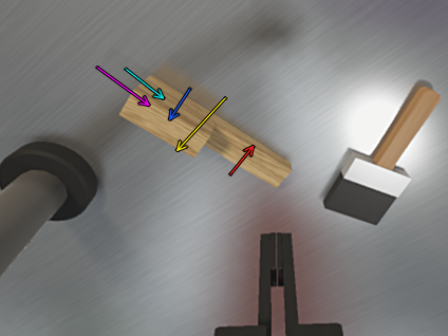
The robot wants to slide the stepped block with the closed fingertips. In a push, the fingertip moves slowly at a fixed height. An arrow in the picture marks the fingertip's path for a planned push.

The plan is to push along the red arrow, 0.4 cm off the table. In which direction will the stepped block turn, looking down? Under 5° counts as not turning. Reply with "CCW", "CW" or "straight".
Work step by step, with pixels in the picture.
The push goes from [230, 174] to [252, 146].
In the picture, it goes mostly up.
The center of mass is at [196, 128]. Projected to the push's height, it's at [199, 122].
The push's line passes right of the center of mass.
Pushing up, right of the center of mass, turns it counterclockwise.
Answer: CCW
